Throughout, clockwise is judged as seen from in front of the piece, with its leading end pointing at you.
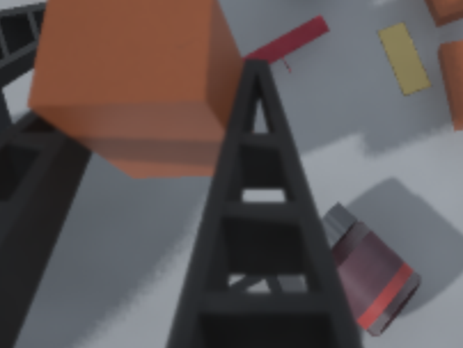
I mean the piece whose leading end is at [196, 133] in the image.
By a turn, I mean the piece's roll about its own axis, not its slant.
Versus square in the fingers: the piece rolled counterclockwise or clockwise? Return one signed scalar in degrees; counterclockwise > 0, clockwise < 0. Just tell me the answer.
-2
